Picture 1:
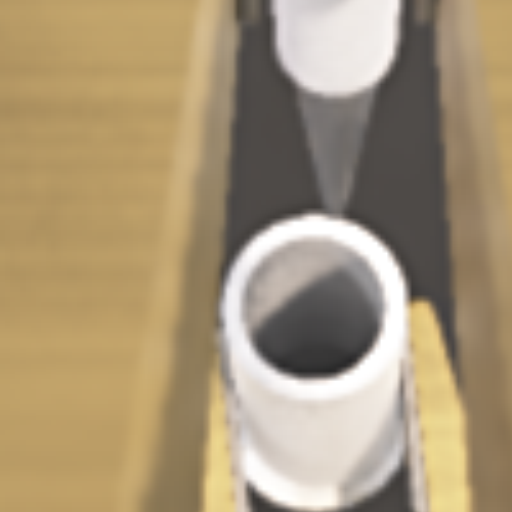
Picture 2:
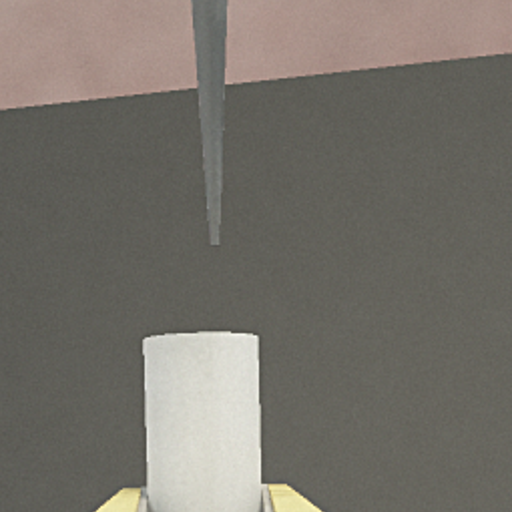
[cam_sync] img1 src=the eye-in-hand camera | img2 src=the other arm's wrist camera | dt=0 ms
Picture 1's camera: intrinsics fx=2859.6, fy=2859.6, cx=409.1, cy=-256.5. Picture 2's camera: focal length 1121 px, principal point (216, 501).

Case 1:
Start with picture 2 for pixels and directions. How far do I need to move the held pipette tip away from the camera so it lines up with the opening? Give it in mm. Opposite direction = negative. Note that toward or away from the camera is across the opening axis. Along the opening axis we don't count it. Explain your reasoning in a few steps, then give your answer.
Tip at (214, 245), opening at (200, 338)
Gap along the axis ≈ 11.1 mm
Pushed straight in, it lands at (217, 341)
Its miss has a component of 3.1 px farther from the camera
Scale that way ≈ 0.82 px/mm
Offset = 3.1 / 0.82 = 3.8 mm
=> -3.8

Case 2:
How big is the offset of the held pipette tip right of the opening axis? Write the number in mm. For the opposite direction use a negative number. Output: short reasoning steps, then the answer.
Tip at (214, 245), opening at (200, 338)
Gap along the axis ≈ 11.1 mm
Pushed straight in, it lands at (217, 341)
Its miss has a component of 16.4 px right
Scale that way ≈ 8.69 px/mm
Offset = 16.4 / 8.69 = 1.9 mm
=> 1.9
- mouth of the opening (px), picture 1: (314, 307)
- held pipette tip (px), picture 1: (335, 214)
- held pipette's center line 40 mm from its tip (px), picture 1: (336, 39)
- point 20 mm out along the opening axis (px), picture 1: (312, 242)
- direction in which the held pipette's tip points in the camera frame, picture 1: [-0.03, 0.39, 0.92]
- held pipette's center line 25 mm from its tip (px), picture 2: (209, 26)
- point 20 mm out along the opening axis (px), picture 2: (196, 159)
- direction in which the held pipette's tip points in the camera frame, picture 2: [0.02, 1.00, 0.05]
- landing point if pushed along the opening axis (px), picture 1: (335, 252)

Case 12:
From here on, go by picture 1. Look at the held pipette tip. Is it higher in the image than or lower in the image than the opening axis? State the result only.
higher

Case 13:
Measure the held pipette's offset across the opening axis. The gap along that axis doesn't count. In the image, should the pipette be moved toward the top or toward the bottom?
Bottom
